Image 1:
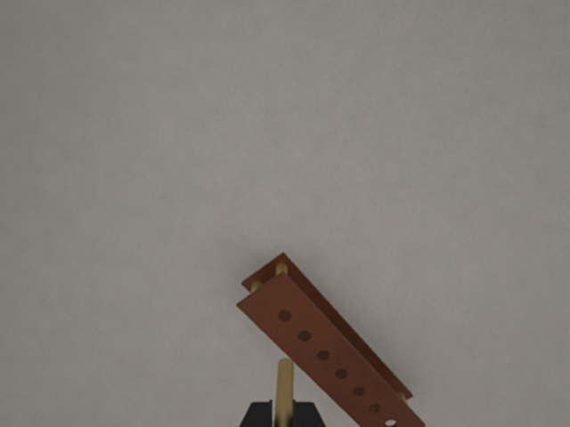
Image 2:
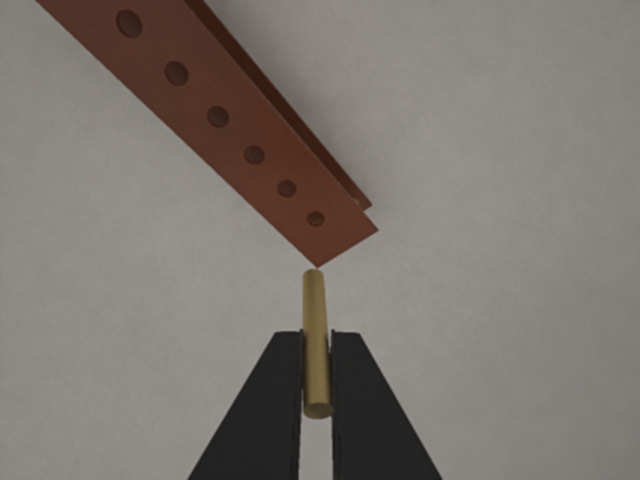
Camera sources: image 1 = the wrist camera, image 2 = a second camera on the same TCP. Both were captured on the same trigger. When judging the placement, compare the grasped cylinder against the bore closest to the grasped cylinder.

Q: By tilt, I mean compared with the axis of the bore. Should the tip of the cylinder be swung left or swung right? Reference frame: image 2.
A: It should be swung right.
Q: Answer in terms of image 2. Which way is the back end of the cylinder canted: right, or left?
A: It's canted right.
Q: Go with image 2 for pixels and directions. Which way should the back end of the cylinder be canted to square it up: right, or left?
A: It should be canted left.
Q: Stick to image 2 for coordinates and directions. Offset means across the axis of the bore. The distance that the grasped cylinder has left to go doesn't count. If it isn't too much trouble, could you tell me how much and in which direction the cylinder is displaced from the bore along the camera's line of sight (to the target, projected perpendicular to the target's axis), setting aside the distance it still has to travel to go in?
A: 1 mm away from the camera
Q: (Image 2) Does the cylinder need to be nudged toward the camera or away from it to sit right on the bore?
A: Toward it
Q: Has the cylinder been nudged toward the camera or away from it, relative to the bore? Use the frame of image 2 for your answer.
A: Away from it
